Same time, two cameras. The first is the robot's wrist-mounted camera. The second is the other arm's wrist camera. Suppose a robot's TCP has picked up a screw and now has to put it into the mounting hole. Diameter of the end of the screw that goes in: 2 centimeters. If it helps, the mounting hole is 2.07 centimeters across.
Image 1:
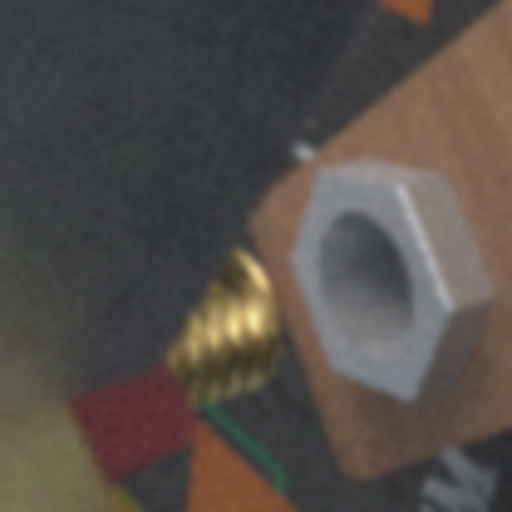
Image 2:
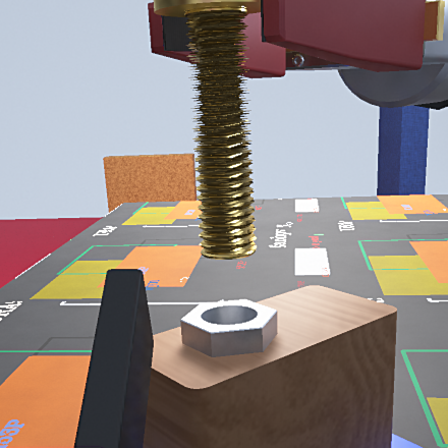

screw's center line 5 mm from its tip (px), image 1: (210,322)
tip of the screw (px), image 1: (241,314)
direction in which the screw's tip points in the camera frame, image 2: [0.05, 0.95, 0.31]
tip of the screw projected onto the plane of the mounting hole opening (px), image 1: (367,279)
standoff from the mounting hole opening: 22.5 mm
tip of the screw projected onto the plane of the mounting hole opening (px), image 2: (231,313)
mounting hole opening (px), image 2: (229,314)
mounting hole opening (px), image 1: (364,284)
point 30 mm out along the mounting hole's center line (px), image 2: (225,232)
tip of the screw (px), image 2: (228,252)

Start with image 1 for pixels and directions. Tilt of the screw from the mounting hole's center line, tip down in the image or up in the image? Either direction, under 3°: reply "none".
none
